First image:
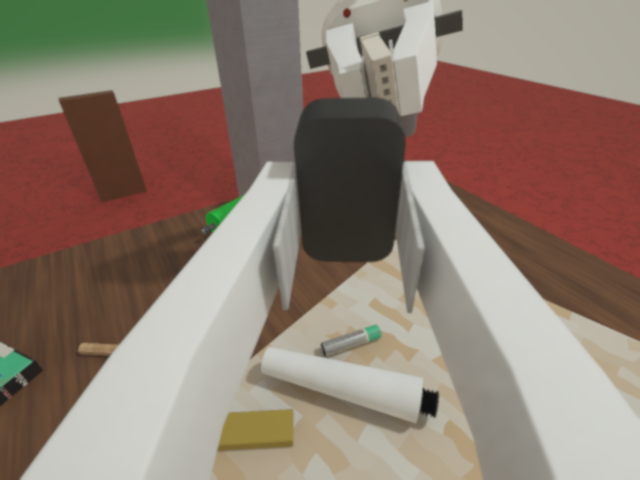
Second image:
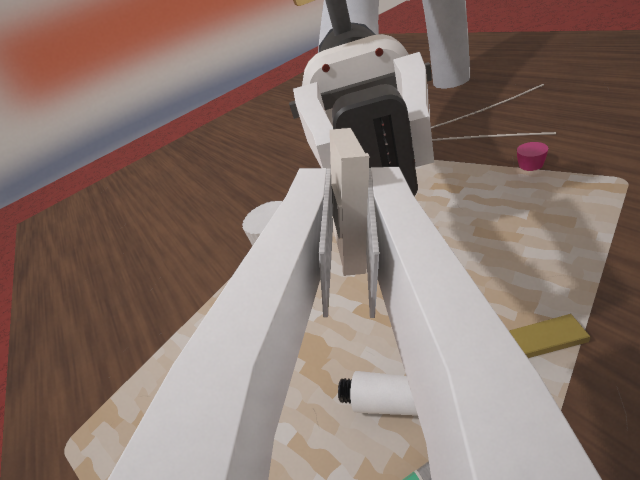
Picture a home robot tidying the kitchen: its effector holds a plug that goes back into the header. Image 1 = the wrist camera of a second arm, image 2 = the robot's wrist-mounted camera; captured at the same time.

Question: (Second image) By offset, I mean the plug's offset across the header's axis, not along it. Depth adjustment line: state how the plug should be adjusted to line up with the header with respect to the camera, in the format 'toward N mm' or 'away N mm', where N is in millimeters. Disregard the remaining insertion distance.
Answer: away 10.8 mm
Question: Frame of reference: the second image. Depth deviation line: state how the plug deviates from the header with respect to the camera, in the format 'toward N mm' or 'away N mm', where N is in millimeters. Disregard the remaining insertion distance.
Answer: toward 10.8 mm
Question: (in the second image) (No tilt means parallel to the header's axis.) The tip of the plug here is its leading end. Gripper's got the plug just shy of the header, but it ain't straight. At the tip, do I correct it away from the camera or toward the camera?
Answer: Toward
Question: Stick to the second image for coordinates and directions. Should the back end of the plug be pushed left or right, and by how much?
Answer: Left, 7°
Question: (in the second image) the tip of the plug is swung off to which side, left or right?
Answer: left
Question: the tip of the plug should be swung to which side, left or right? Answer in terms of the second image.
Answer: right
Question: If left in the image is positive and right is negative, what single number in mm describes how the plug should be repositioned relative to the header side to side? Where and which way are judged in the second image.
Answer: -19.3 mm
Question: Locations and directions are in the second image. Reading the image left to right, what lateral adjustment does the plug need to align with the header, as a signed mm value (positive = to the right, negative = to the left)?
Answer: +19.3 mm
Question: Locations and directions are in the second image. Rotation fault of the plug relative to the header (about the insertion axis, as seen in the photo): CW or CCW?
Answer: CW
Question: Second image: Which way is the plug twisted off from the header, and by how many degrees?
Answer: Clockwise, 13°
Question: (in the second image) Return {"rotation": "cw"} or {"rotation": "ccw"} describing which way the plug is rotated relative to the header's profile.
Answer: {"rotation": "cw"}
